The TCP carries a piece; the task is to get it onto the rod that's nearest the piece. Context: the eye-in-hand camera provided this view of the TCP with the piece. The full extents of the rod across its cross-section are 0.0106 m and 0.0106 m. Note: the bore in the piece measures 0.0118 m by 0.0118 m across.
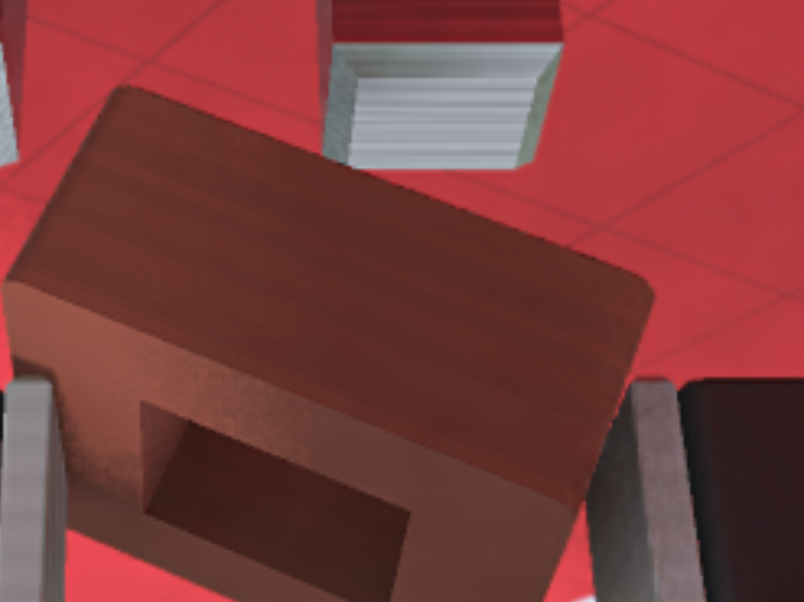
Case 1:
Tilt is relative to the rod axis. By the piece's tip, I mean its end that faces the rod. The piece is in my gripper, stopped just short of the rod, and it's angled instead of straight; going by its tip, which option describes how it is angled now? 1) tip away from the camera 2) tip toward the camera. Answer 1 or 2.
1

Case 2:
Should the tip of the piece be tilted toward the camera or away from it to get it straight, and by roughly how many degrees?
Toward the camera, 5°

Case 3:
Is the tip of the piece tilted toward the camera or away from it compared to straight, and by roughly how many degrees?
Away from the camera, 5°

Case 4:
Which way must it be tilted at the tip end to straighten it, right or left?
left

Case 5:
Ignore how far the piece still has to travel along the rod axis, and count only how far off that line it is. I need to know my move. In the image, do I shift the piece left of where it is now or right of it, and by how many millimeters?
Right of it, 4.3 mm
